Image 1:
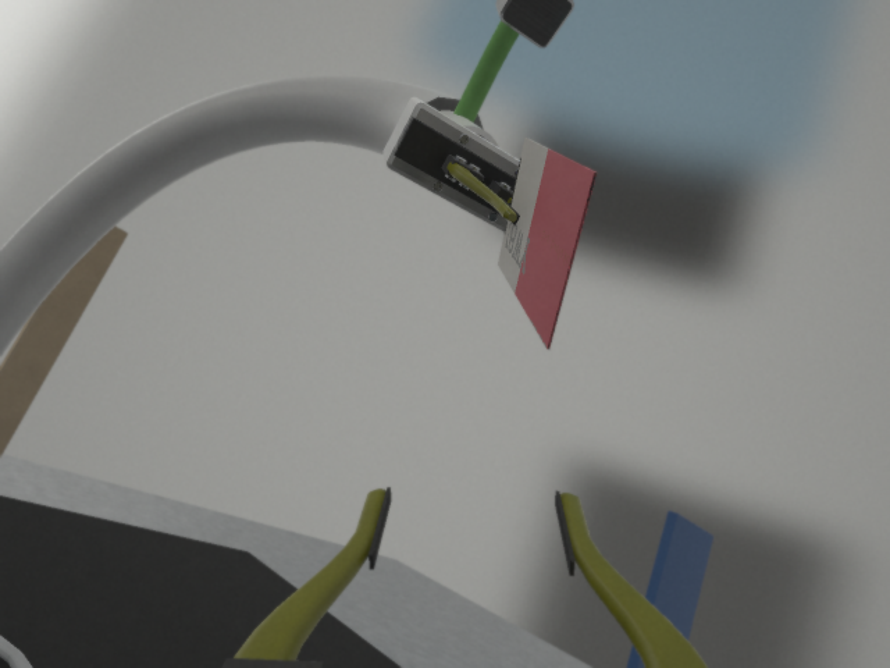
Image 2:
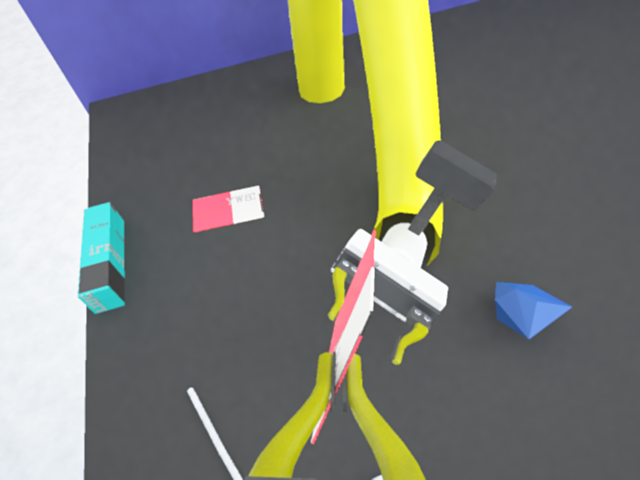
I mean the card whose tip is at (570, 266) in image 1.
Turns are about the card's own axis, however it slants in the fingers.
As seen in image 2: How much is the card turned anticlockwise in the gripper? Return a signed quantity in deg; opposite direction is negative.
-20
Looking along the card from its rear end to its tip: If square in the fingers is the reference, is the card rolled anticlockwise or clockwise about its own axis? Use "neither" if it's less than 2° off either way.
clockwise
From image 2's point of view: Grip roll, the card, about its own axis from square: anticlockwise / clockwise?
clockwise
